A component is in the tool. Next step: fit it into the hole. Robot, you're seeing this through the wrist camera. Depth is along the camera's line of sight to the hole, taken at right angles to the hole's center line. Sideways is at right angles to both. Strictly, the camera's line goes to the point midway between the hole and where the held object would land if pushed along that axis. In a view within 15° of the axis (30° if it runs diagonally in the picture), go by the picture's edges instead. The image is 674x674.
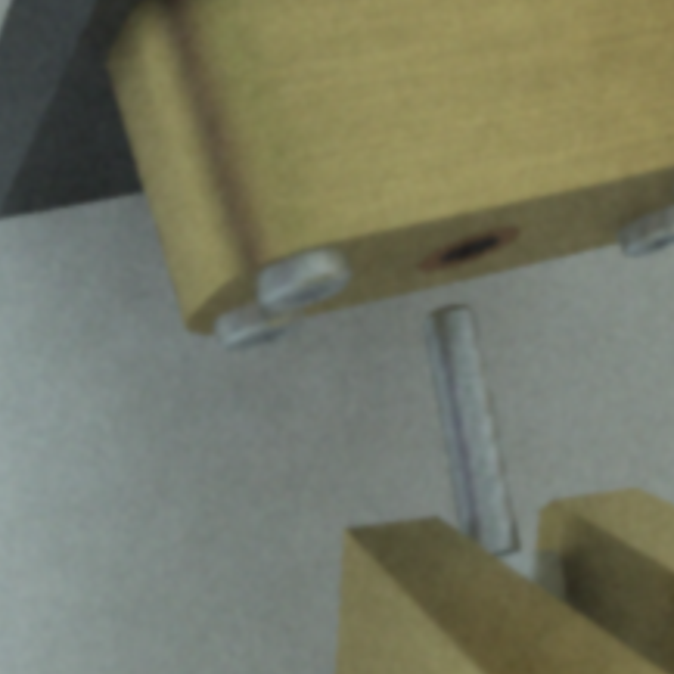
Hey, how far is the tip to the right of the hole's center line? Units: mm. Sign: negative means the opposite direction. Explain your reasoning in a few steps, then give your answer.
Tip at (448, 310), hole at (469, 249)
Gap along the axis ≈ 2.5 mm
Pushed straight in, it lands at (437, 277)
Its miss has a component of 39.3 px to the left
Scale that way ≈ 14.37 px/mm
Offset = 39.3 / 14.37 = 2.7 mm
So: -2.7
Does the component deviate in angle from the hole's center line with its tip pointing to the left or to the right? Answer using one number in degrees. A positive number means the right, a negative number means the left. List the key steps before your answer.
Tip at (448, 310)
10 mm back along its center line: (474, 449)
If it were straight, that would be at (490, 446)
The difference has a component of 15.9 px to the left
At about 14.46 px/mm, that's 15.9 / 14.46 = 1.1 mm
Its back end leans asin(1.1 / 10) = 6° that way, so its tip points to the right
So: 6
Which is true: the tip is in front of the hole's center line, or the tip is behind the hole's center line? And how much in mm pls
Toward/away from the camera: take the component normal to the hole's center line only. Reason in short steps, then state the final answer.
Tip at (448, 310), hole at (469, 249)
Gap along the axis ≈ 2.5 mm
Pushed straight in, it lands at (437, 277)
Its miss has a component of 15.6 px away from the viewer
Scale that way ≈ 3.08 px/mm
Offset = 15.6 / 3.08 = 5.1 mm
So: behind, 5.1 mm
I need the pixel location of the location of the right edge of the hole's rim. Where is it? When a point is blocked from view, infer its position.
(501, 237)
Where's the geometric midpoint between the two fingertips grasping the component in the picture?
(476, 591)
